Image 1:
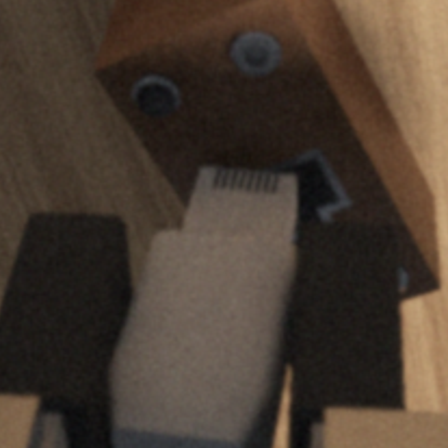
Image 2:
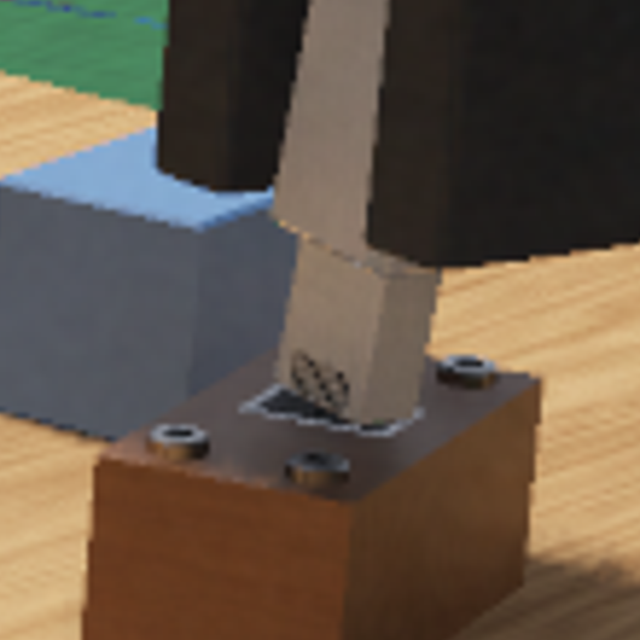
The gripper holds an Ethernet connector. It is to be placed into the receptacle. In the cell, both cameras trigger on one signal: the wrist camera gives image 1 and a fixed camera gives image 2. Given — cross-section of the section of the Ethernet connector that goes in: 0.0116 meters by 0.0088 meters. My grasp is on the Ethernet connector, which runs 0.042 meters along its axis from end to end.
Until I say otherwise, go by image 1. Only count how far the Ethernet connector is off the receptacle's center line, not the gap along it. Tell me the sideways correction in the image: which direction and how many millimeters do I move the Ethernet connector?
Right, 4.2 mm
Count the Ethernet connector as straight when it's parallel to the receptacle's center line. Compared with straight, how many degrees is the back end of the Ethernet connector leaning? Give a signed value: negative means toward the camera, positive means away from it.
+3°
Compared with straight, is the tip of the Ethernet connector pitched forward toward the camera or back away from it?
The tip is pitched forward toward the camera.
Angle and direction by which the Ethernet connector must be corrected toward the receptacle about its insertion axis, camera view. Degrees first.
28° counterclockwise
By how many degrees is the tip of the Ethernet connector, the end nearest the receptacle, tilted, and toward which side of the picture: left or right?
5° to the right
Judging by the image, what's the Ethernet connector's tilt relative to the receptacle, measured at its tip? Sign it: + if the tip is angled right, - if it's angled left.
5°
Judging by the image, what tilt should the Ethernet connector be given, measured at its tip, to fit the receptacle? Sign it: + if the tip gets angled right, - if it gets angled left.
-5°
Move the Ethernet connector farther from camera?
Yes
